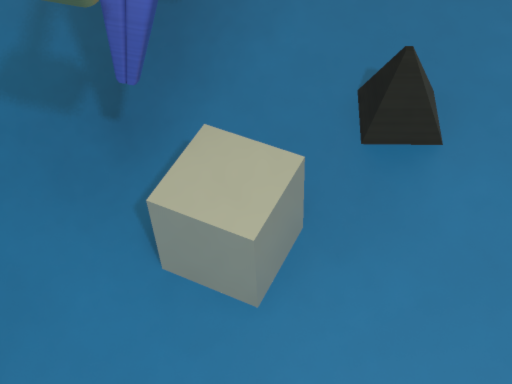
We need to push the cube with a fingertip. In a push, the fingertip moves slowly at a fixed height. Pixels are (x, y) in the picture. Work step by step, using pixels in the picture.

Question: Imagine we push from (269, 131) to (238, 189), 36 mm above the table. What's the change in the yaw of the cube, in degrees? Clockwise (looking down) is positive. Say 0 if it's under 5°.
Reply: Center of mass: (230, 214)
The line of the push goes through the center of mass.
That leaves almost no lever to turn it.
Answer: 0
